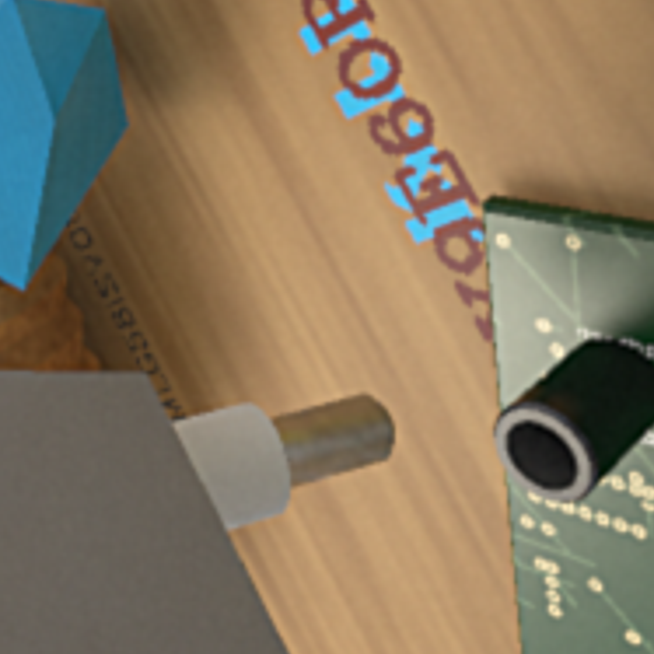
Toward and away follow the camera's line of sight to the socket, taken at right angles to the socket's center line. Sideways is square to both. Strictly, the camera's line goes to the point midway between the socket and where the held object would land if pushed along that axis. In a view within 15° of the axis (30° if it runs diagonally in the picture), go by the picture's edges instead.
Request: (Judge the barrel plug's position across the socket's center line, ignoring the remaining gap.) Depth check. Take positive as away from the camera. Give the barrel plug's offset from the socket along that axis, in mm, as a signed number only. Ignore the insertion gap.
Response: +7.1
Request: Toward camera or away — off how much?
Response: 7.1 mm away from the camera.
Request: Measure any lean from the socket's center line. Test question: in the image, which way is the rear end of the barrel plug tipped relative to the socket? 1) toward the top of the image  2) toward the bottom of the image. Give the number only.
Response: 1
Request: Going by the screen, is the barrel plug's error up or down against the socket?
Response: The error is up on the screen.
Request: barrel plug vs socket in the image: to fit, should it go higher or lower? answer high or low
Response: low
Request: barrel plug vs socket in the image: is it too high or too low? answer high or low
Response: high
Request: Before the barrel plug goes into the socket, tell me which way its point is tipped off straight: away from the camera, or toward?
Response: Toward
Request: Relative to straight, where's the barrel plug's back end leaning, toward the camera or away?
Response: It's leaning away from the camera.
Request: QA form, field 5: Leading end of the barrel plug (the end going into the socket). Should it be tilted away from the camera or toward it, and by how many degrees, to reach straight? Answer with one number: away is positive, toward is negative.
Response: 9°
